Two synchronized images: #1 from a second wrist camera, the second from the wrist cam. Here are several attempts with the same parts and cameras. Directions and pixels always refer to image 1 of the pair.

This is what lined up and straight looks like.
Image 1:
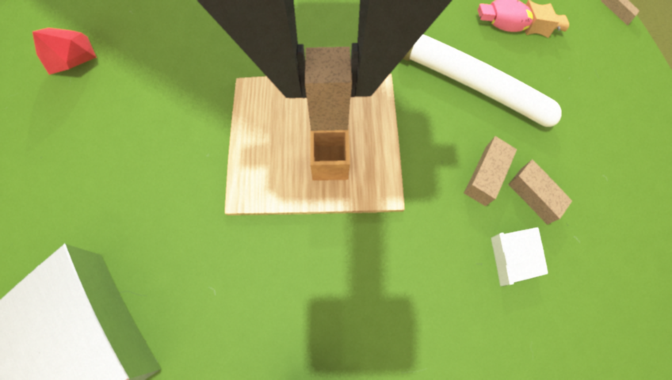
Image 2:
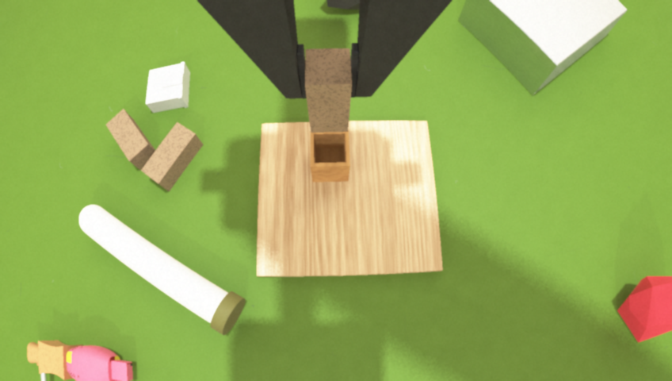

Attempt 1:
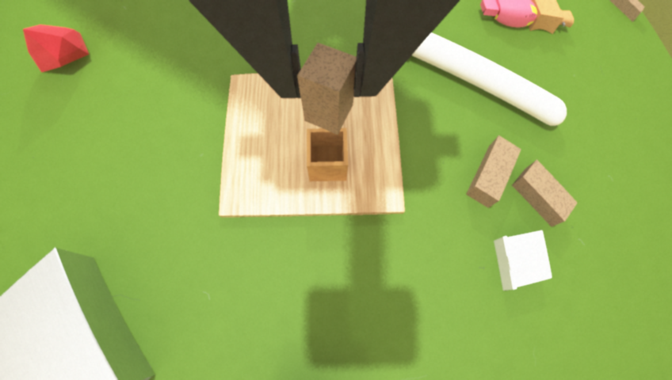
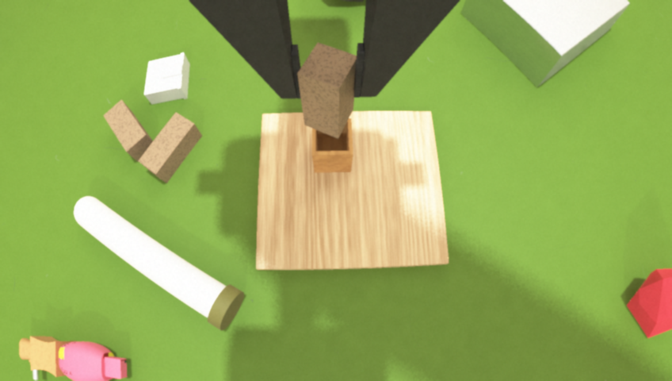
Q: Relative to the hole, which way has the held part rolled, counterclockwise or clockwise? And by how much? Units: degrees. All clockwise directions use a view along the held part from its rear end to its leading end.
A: 26 deg clockwise
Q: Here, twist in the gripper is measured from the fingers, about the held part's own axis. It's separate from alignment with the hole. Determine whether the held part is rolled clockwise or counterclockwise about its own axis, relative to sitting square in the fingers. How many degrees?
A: 26 deg clockwise
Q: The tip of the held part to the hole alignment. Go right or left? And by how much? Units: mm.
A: 1 mm left
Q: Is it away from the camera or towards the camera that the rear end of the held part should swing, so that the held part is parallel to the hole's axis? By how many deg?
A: 1 deg away
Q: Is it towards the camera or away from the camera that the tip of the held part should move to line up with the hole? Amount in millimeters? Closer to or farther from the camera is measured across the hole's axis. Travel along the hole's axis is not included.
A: 4 mm towards
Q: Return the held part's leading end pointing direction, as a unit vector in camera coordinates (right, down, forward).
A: [-0.01, 0.26, 0.96]
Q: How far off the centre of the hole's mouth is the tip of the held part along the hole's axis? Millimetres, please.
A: 24 mm

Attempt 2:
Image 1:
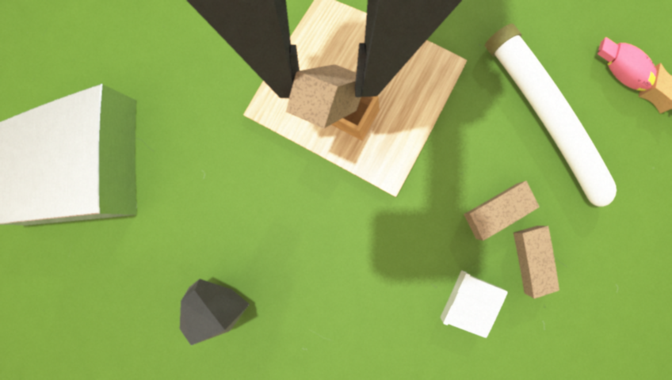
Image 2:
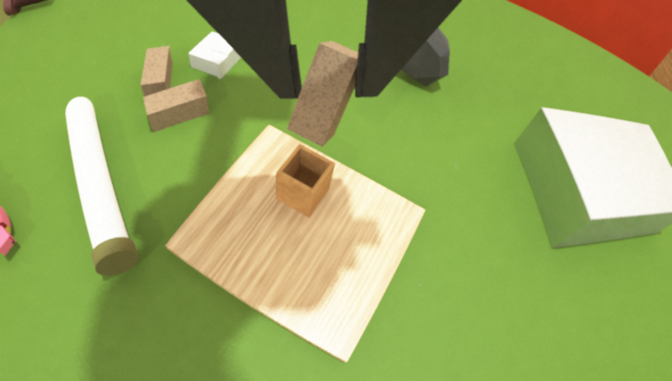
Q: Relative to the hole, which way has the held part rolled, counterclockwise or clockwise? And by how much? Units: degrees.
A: 4 deg counterclockwise
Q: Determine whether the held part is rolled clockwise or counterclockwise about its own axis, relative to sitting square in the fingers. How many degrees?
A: 19 deg clockwise
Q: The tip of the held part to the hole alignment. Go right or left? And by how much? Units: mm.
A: 0 mm
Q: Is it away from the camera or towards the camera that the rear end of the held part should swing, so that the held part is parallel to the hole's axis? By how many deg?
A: 21 deg away
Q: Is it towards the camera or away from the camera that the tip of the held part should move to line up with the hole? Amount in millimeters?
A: 0 mm
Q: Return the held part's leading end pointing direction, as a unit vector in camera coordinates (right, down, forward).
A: [0.36, -0.36, 0.86]
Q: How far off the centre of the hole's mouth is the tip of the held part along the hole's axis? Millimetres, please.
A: 23 mm

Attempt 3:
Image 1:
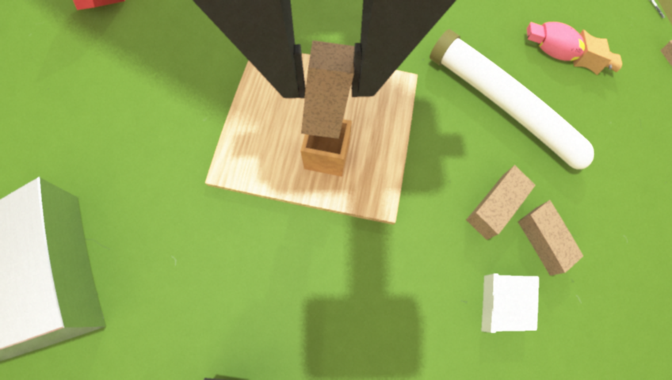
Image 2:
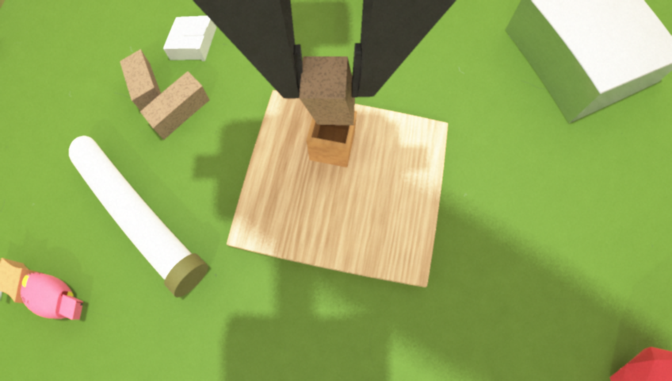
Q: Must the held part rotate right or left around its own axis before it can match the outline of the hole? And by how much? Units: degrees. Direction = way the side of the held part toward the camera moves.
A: 8 deg left
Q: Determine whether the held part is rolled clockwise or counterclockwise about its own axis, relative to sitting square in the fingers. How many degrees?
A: 5 deg clockwise
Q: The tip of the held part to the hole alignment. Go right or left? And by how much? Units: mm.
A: 2 mm right
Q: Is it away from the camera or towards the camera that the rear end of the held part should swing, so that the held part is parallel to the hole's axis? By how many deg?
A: 13 deg towards
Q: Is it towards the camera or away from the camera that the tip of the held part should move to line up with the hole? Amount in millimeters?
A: 1 mm away
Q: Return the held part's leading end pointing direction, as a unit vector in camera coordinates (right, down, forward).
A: [-0.14, 0.51, 0.85]
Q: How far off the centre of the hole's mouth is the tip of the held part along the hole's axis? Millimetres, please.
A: 13 mm

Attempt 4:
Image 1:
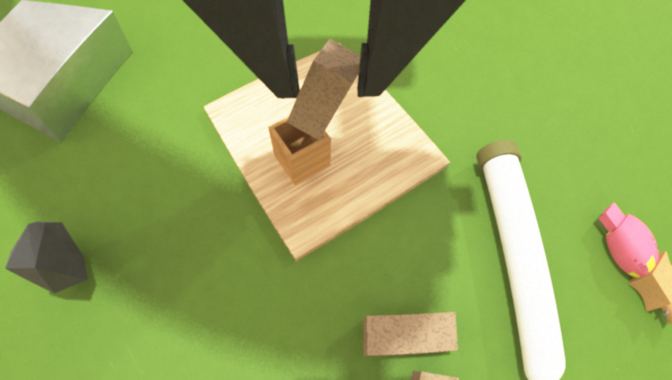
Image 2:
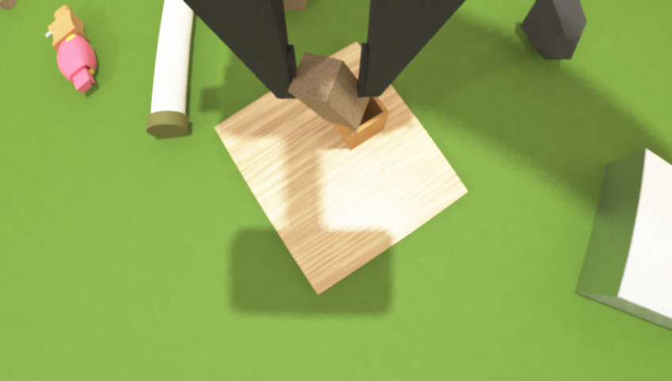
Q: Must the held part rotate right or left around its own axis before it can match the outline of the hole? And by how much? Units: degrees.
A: 34 deg left
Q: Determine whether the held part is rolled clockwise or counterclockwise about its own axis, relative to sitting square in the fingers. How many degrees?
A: 24 deg clockwise
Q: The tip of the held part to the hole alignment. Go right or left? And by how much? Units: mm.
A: 5 mm left
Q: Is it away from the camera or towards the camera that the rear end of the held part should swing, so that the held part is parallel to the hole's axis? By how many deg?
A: 0 deg
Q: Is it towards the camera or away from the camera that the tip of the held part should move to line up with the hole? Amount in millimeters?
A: 2 mm towards
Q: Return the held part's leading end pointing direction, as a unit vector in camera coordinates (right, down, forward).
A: [-0.35, 0.44, 0.83]
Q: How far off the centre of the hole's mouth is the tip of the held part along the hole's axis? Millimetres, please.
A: 5 mm
